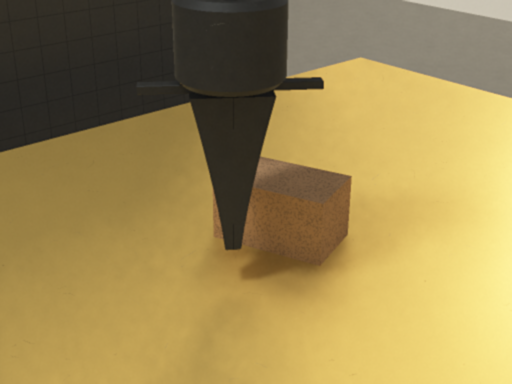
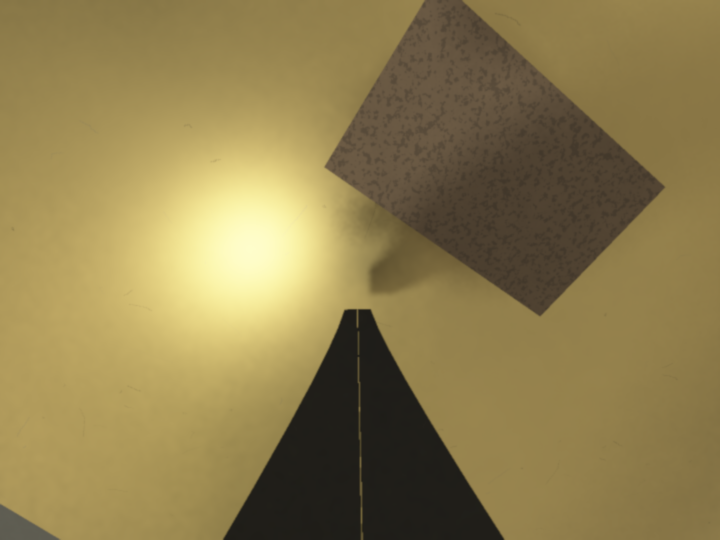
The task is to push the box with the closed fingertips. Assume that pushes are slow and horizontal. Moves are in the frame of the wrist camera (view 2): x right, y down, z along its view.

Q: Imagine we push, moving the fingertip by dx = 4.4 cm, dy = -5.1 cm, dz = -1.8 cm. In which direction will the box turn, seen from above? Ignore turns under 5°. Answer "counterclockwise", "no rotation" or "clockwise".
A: counterclockwise
